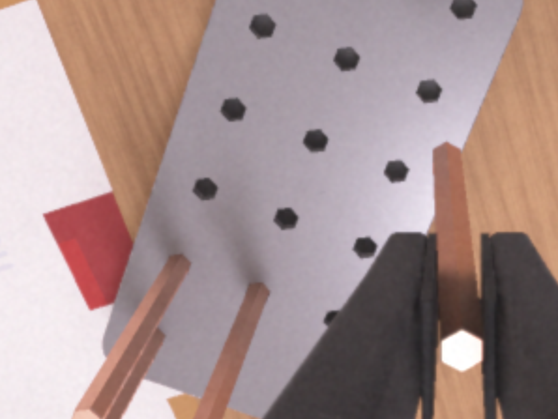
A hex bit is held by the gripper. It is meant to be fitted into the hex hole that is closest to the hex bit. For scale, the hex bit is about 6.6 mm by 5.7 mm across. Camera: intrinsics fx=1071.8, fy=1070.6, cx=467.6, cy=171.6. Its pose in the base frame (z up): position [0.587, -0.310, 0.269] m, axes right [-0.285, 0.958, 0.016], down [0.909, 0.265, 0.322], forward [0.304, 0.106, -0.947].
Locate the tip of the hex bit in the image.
(446, 156)
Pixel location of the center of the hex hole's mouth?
(429, 91)
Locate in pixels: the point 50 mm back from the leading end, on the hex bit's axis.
(453, 249)
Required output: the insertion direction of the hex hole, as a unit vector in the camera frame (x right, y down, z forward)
[-0.02, -0.32, 0.95]
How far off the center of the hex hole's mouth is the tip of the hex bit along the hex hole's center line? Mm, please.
Unclear when looking along the axis: roughly 41 to 70 mm. A look from the side would settle it.
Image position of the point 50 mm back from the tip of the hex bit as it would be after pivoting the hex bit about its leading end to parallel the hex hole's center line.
(445, 252)
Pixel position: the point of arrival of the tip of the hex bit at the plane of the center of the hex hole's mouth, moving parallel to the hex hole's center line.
(447, 89)
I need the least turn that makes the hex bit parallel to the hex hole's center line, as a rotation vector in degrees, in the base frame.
[1, 1, 0]
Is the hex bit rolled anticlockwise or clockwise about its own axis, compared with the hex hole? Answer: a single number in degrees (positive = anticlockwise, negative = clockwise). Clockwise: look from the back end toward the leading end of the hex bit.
22
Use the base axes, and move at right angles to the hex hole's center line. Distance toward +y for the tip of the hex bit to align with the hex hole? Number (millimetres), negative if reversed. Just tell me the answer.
-4
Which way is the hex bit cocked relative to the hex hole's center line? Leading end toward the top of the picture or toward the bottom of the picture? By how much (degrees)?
down, 1 degree
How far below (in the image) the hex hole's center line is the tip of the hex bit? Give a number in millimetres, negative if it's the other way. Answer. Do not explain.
0
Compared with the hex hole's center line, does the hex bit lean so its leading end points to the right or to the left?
left
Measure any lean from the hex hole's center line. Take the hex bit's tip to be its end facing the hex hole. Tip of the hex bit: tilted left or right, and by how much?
Left by 2°
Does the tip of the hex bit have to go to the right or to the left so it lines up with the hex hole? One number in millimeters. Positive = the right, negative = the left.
-5
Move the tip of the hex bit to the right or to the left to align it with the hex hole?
left
